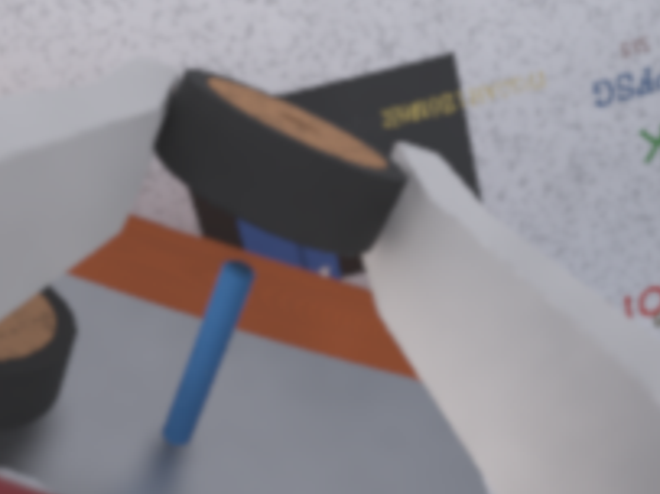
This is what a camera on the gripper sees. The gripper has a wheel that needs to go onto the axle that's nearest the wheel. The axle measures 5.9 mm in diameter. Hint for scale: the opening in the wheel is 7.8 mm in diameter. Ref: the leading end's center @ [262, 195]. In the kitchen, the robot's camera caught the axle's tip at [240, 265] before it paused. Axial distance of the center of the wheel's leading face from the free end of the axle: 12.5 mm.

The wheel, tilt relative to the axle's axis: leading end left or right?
left

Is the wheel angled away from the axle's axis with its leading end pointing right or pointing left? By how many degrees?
6° left

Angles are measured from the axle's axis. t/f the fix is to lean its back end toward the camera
true

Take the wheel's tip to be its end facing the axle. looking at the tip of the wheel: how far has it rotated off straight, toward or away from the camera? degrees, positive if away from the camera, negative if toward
-5°

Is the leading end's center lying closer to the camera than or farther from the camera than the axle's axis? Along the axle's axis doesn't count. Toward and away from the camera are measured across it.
farther

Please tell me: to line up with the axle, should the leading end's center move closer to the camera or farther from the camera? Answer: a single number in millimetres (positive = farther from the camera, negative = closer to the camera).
-2.2
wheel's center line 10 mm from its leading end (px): [287, 143]
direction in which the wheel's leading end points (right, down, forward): [-0.43, 0.90, 0.08]
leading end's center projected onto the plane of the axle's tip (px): [238, 259]
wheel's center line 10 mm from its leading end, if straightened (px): [281, 141]
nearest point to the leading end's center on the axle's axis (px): [265, 201]
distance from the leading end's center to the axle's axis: 2.3 mm
